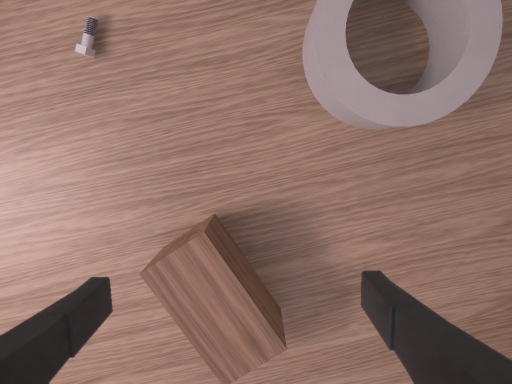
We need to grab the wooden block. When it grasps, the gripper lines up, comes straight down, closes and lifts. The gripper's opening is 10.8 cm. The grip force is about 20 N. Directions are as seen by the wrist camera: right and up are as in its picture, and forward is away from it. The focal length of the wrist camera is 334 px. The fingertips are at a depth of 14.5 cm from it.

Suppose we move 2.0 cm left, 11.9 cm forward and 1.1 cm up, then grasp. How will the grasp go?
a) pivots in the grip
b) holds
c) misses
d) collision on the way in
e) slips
e

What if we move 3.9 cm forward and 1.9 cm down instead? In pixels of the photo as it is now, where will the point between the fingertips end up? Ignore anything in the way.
[240, 305]

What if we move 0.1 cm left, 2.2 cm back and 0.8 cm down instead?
[231, 332]

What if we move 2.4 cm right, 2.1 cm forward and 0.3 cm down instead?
[287, 285]

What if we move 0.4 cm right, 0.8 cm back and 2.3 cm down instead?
[244, 353]

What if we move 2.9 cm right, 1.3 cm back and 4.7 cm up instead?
[307, 182]

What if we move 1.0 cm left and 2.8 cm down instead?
[212, 355]

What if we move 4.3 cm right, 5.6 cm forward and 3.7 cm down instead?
[313, 325]
